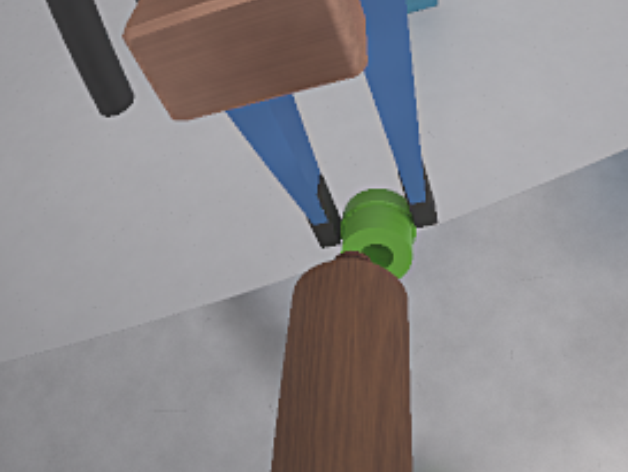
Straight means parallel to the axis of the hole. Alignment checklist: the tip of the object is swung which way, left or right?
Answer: left
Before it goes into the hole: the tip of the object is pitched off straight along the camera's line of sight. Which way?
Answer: Toward the lens
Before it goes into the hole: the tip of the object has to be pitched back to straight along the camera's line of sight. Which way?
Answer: Away from the lens
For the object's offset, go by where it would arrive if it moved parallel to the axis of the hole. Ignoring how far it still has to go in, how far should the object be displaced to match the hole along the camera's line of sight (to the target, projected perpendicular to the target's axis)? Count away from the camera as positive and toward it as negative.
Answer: +33 mm
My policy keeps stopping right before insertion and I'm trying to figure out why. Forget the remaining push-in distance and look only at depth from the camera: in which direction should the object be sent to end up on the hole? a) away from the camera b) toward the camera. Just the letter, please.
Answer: a
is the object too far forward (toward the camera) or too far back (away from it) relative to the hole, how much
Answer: too far forward, 33 mm
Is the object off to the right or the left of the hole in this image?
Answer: The left
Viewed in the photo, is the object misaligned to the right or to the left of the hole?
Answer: Left
